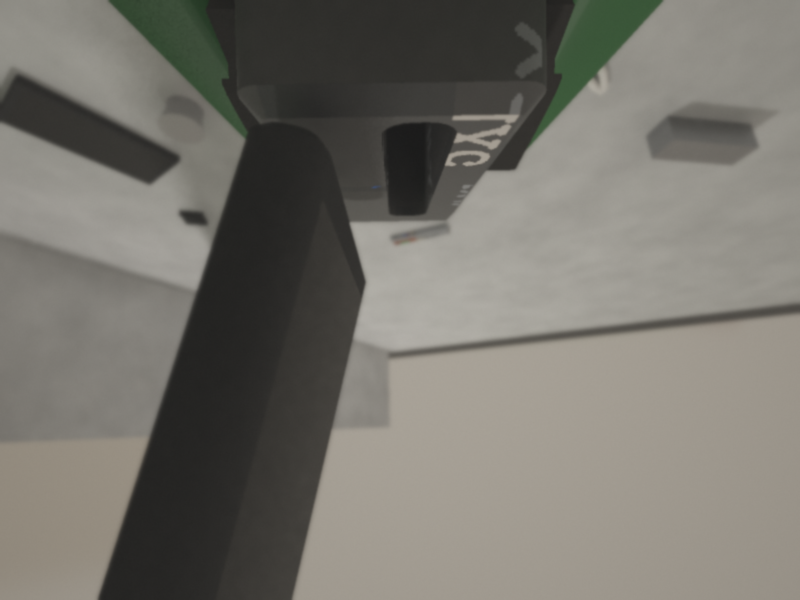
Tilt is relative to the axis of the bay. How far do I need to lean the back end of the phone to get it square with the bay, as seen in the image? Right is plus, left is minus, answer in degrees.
14°
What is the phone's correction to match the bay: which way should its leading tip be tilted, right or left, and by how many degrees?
Left, 14 degrees
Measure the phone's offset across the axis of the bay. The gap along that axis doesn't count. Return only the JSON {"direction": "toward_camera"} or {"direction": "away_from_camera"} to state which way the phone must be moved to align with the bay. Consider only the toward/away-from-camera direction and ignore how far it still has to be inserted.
{"direction": "away_from_camera"}
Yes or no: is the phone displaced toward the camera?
Yes
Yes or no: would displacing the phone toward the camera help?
No
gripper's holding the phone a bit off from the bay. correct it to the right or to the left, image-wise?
to the right
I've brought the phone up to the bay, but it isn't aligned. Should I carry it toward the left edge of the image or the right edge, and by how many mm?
The right edge, 12.9 mm
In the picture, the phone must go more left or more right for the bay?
More right
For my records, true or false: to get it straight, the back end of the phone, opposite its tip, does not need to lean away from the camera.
False
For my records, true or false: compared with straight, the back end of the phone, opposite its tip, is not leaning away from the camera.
True
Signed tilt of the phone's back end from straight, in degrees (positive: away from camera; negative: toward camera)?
-13°
